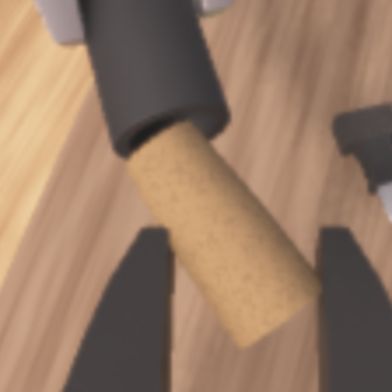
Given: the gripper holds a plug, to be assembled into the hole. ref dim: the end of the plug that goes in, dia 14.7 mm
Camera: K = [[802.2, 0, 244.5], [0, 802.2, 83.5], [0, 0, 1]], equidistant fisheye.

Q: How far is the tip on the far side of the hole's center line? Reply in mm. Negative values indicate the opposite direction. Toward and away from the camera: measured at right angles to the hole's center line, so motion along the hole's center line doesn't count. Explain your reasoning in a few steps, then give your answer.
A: Tip at x=158, y=145, hole at x=172, y=135
Gap along the axis ≈ 5.9 mm
Pushed straight in, it lands at x=148, y=110
Its miss has a component of 30.3 px to the near side
Scale that way ≈ 2.58 px/mm
Offset = 30.3 / 2.58 = 11.7 mm
Answer: -11.7
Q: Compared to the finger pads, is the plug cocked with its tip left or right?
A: left
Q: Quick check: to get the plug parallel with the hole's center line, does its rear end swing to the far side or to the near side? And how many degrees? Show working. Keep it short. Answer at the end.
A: If it were straight, the plug would be seen about 67° from end-on
It's seen about 78° from end-on
Its rear end leans 78 - 67 = 11° to the far side, so its tip points to the near side
Answer: near side, 11°
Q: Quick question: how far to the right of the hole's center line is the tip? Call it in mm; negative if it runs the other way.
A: -2.5
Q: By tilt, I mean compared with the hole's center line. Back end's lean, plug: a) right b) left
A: a
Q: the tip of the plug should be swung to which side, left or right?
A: right
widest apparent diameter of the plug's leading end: 81 px
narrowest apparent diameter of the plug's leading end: 17 px
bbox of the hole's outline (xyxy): [127, 112, 217, 156]
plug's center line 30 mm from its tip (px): x=279, y=312
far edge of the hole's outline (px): x=177, y=151
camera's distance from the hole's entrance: 13.2 cm
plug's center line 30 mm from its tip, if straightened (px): x=218, y=340
